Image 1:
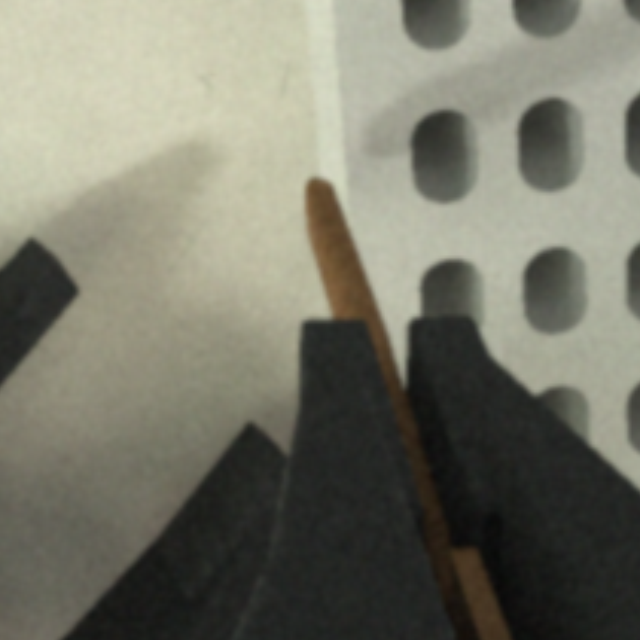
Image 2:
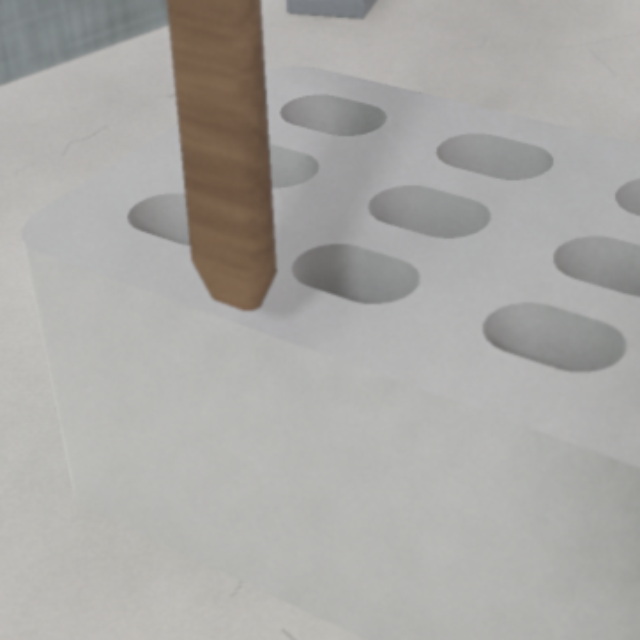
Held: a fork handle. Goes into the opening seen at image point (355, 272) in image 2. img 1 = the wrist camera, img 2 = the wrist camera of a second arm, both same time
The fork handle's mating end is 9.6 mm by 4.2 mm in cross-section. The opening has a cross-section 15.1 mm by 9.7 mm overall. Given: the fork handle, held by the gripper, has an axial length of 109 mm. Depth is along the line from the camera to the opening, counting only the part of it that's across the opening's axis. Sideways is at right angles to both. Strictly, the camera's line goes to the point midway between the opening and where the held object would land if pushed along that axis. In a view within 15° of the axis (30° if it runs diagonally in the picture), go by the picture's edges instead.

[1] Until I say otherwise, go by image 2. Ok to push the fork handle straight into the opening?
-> No. Move the fork handle 13 mm to the right and 15 mm further from the camera. Then slide it straight in.
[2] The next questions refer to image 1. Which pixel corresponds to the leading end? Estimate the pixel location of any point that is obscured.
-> x=315, y=195
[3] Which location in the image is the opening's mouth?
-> x=444, y=157
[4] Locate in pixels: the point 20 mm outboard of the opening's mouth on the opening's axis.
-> x=481, y=231
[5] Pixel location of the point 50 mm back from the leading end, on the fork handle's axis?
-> x=402, y=454
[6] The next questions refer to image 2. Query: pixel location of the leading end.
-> x=236, y=299
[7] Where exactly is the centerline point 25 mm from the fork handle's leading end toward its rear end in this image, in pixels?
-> x=217, y=62
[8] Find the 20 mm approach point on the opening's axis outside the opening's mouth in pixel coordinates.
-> x=346, y=108
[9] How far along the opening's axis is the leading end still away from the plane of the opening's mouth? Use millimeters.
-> 8 mm
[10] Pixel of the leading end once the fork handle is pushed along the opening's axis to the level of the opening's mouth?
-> x=243, y=362
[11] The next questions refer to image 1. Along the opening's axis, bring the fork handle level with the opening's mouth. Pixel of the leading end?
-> x=308, y=169
